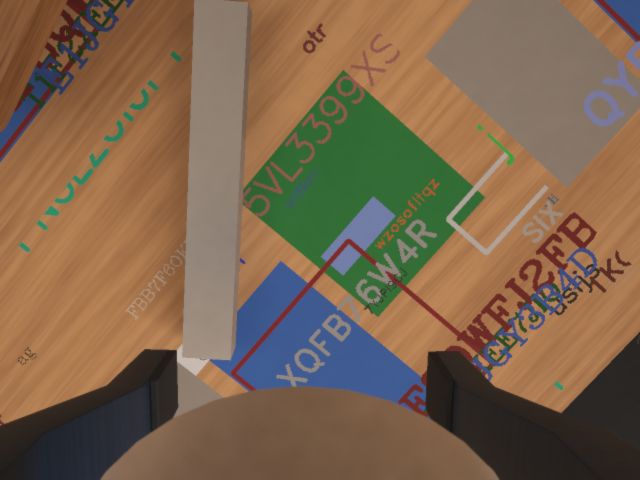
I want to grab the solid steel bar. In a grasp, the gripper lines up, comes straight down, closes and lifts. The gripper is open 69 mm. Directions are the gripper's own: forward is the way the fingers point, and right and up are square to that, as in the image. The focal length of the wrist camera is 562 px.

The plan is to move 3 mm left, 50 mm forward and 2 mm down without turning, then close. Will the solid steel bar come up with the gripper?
No
